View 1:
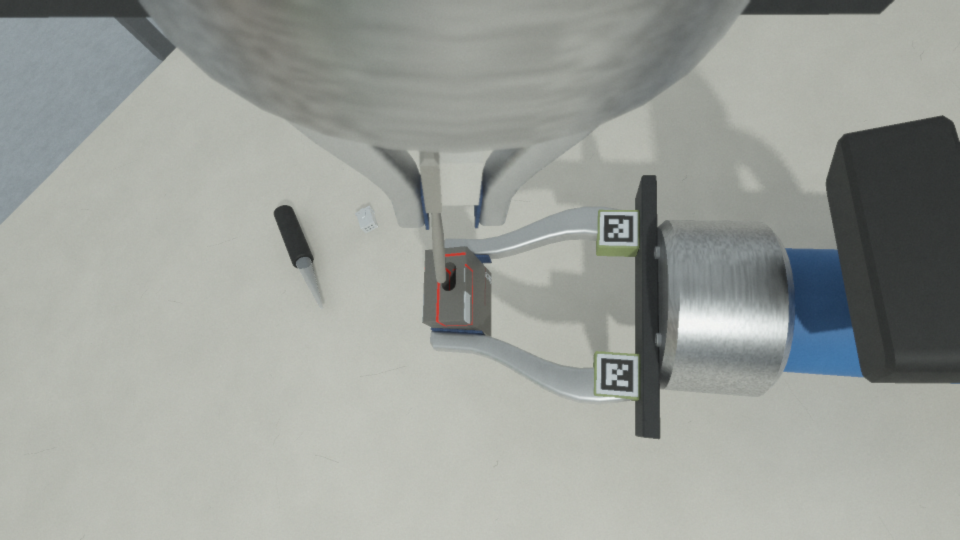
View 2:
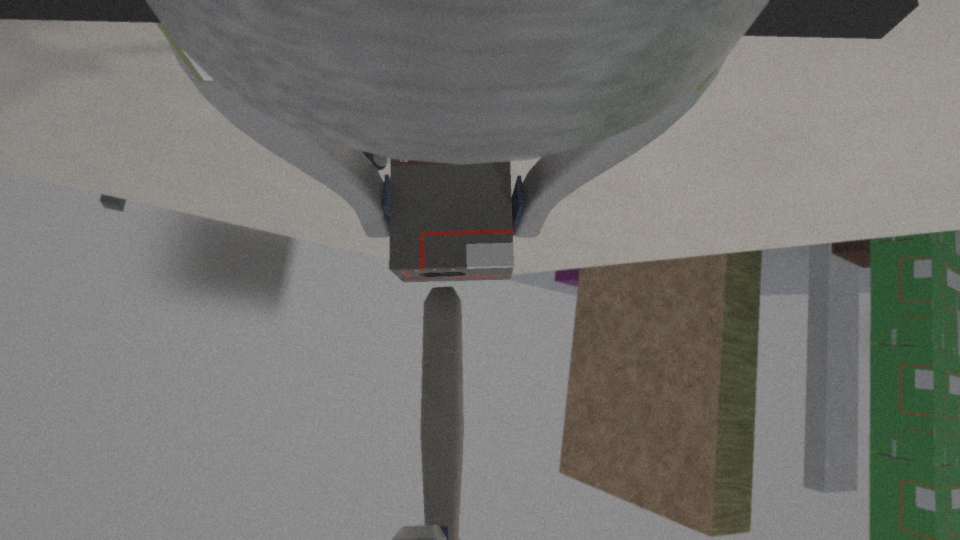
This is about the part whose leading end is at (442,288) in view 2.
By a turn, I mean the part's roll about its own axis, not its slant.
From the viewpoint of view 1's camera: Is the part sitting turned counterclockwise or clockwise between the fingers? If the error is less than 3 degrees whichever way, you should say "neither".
neither
